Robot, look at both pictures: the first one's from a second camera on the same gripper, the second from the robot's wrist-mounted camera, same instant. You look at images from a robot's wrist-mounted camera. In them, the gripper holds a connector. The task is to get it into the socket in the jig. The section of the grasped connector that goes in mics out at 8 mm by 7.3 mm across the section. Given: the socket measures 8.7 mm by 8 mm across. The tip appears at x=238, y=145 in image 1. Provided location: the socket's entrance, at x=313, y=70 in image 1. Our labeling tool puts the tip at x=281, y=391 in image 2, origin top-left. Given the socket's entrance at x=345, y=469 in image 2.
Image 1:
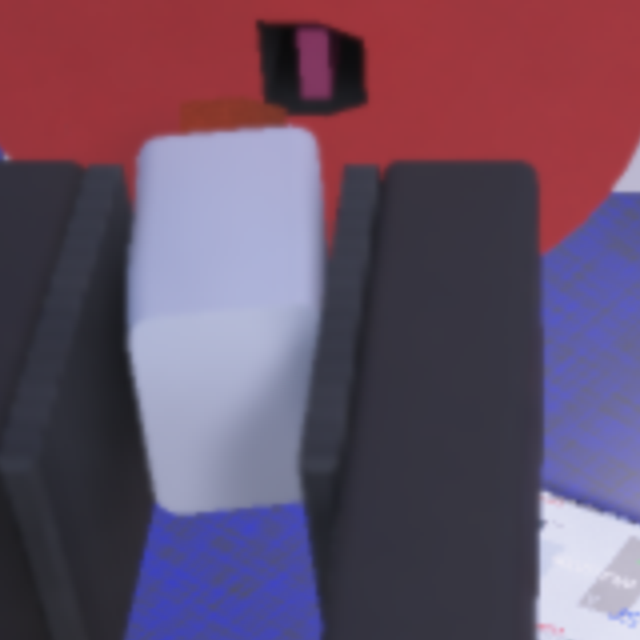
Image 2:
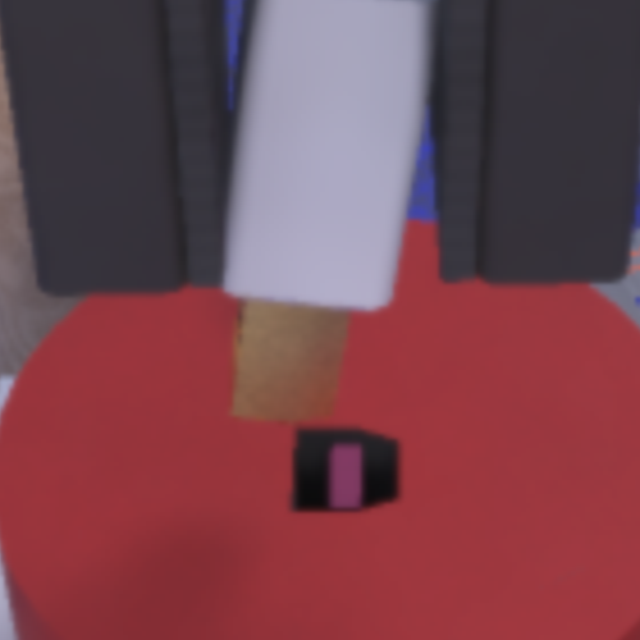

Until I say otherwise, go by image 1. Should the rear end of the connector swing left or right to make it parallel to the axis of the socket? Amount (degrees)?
6 degrees left
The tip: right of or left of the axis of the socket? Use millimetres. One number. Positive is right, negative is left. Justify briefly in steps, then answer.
Tip at x=238, y=145, socket at x=313, y=70
Gap along the axis ≈ 8.8 mm
Pushed straight in, it lands at x=254, y=74
Its miss has a component of 57.2 px left
Scale that way ≈ 13.3 px/mm
Offset = 57.2 / 13.3 = 4.3 mm
So: -4.3
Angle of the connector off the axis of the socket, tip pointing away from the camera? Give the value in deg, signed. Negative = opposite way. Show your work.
If it were straight, the connector would be seen about 39° from end-on
It's seen about 27° from end-on
Its rear end leans 39 - 27 = 12° closer to the camera, so its tip points farther from the camera
So: 12
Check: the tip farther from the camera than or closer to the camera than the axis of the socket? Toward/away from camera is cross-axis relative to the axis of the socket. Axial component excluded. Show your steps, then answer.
Image 1: tip at x=238, y=145, socket at x=313, y=70
Image 2: tip at x=281, y=391, socket at x=345, y=469
Let g be the gap along the axis, d the offset away from image 1's camera, and s the offset to the right in image 1
s ≈ -4.3 mm
In image 1 it looks 6.4 mm out along the axis: 0.59 g + 0.81 d + 0.02 s = 6.4
In image 2 it looks 5.7 mm out along the axis: 0.68 g - 0.71 d - 0.19 s = 5.7
Solving: g = 8.8 mm, d = 1.6 mm
So: farther
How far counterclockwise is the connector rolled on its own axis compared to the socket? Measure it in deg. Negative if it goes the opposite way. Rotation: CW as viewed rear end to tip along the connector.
2
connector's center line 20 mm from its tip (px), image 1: x=238, y=286
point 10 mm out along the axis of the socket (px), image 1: x=298, y=150
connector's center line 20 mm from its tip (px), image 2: x=318, y=146
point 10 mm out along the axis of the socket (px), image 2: x=344, y=374
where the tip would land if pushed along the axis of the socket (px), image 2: x=285, y=474
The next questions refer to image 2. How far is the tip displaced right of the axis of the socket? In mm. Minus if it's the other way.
-4.6
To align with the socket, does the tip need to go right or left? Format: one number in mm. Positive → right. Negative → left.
4.6
